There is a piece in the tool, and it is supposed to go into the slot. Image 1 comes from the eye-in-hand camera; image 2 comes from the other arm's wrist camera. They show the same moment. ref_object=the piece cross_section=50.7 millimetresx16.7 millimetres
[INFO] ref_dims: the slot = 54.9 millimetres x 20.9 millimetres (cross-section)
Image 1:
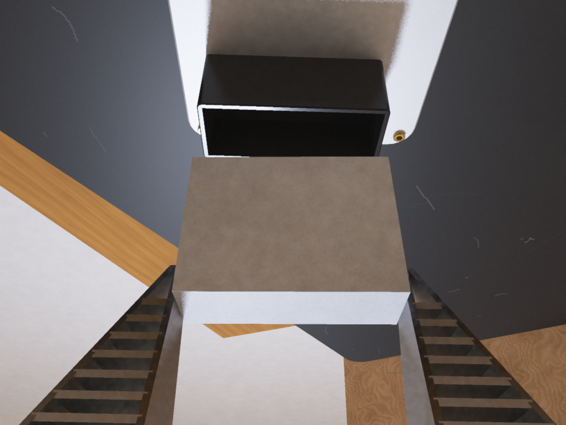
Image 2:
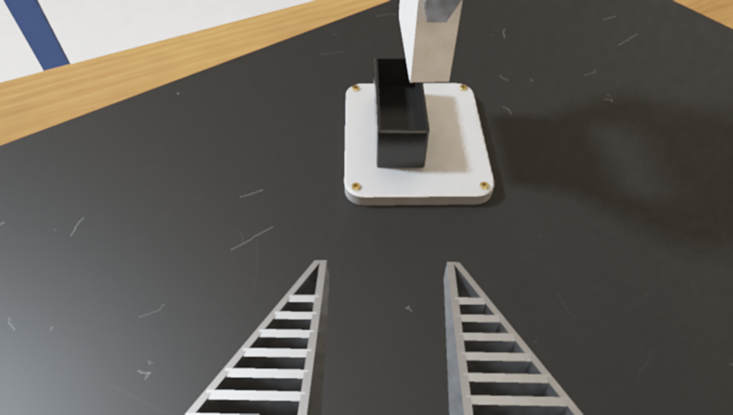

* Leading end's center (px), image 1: [289, 177]
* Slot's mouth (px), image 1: [291, 135]
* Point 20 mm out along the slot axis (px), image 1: [291, 184]
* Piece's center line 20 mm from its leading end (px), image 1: [290, 239]
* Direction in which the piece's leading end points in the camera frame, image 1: [0.01, -0.80, 0.60]
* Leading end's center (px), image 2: [422, 46]
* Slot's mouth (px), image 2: [400, 91]
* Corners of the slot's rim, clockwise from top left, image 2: [377, 58], [417, 58], [426, 129], [380, 129]
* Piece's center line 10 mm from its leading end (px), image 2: [424, 27]
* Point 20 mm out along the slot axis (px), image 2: [402, 56]
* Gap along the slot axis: 25 mm
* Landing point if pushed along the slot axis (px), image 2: [417, 90]
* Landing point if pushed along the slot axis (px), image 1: [290, 114]

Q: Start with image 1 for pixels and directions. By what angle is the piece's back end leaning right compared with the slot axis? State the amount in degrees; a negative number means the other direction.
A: +1

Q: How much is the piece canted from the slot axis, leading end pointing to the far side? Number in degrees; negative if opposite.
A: 0

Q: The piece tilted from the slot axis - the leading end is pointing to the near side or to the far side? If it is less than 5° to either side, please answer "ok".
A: ok

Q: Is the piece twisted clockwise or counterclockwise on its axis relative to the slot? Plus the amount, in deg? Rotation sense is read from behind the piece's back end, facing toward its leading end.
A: 2° counterclockwise

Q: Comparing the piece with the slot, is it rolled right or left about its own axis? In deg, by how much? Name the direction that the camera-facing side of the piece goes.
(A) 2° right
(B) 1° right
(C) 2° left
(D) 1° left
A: C

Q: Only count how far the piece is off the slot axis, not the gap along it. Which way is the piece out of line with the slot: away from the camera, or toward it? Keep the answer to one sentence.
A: It is out of line toward the camera.

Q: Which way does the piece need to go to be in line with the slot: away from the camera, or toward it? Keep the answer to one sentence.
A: It needs to go away from the camera.
